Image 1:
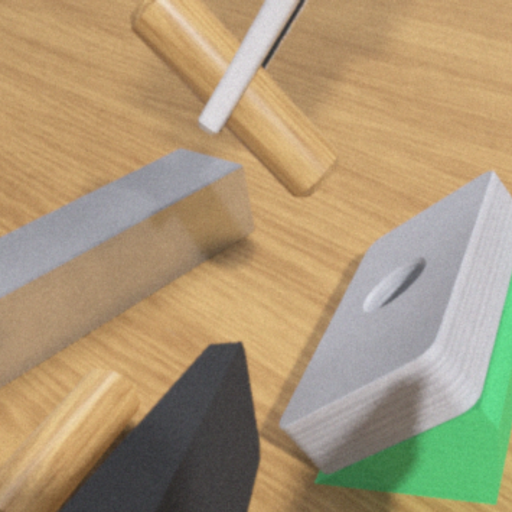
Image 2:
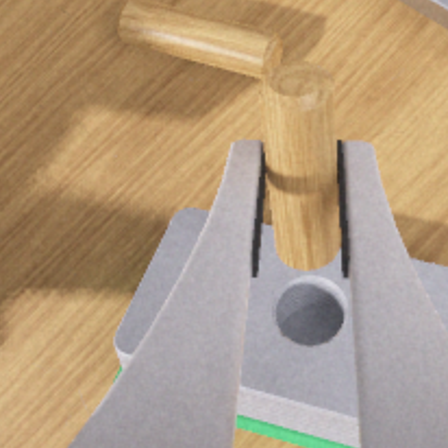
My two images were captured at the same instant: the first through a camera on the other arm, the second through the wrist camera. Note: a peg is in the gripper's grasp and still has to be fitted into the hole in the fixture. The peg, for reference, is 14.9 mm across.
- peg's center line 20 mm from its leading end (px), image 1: (258, 113)
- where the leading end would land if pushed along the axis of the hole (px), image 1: (400, 279)
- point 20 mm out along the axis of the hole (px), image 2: (309, 266)
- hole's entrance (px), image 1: (394, 284)
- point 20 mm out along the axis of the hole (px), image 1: (343, 220)
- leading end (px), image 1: (321, 180)
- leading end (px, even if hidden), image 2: (308, 248)
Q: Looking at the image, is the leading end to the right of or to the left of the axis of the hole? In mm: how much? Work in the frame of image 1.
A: 2.0 mm right
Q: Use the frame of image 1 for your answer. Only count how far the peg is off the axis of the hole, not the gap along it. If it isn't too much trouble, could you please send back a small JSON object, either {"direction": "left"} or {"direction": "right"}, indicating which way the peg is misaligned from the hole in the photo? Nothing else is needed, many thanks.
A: {"direction": "right"}
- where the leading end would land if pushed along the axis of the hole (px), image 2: (310, 317)
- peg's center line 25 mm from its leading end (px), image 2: (302, 172)
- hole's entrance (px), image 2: (310, 310)
